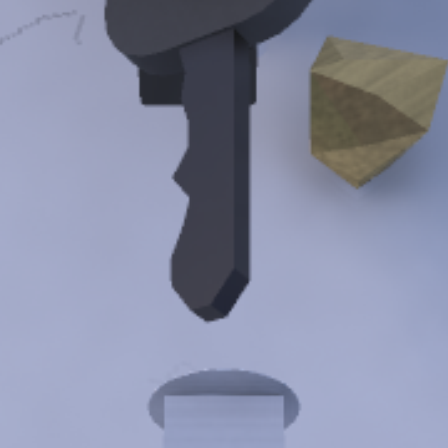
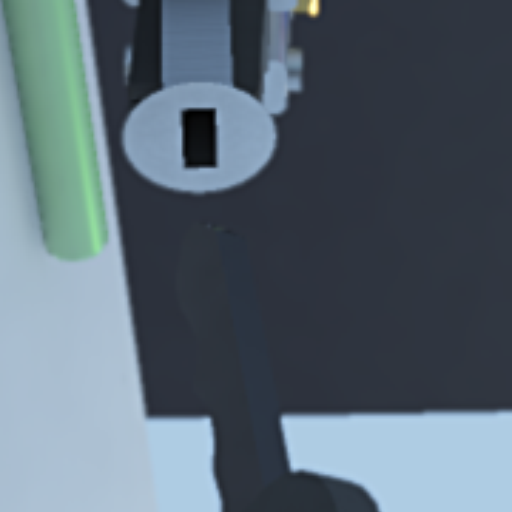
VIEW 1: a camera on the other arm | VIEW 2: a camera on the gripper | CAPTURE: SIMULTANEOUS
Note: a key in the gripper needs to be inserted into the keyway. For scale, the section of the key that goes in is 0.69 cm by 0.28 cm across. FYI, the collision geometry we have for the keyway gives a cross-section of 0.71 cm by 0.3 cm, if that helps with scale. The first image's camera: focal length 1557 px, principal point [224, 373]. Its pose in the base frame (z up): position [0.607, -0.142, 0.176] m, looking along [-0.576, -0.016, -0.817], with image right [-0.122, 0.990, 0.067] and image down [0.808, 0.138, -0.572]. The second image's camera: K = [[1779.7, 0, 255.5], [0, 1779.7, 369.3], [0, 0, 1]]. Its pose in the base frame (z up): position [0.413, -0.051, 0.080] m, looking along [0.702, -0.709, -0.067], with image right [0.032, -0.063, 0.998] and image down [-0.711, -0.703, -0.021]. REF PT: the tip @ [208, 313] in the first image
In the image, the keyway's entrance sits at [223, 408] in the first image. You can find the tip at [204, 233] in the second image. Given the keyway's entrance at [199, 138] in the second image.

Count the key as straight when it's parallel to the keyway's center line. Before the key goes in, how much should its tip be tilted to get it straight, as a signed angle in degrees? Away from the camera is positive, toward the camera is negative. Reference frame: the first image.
-6°

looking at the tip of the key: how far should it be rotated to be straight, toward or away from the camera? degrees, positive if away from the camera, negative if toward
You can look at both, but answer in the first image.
-6°

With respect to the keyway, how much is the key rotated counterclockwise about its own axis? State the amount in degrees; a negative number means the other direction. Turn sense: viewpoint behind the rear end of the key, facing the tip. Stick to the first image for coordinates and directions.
-31

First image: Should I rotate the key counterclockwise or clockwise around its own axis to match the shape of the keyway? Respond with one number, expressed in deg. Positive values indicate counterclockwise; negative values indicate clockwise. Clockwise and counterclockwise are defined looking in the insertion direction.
+31

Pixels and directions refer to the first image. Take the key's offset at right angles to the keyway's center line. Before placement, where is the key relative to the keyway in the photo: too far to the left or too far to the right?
It's too far to the left.

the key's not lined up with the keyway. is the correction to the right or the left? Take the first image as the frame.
to the right

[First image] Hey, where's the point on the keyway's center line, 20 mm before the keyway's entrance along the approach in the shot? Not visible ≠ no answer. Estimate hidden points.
[223, 219]

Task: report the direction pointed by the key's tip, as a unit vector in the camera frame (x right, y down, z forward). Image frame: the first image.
[0.00, 0.91, -0.42]

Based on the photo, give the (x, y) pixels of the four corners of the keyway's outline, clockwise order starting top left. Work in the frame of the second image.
[180, 108], [216, 107], [217, 167], [183, 168]

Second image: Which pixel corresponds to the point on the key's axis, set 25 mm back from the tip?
[249, 482]

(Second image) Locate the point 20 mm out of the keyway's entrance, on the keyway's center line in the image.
[205, 321]

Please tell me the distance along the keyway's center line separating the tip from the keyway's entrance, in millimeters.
9.6 mm

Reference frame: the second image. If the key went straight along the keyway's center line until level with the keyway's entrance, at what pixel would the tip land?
[201, 149]

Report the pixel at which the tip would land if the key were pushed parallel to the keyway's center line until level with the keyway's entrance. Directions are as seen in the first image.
[208, 407]

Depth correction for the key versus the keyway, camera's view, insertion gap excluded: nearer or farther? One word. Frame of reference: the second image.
nearer

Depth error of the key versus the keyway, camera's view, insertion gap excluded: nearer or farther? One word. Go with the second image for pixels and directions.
farther
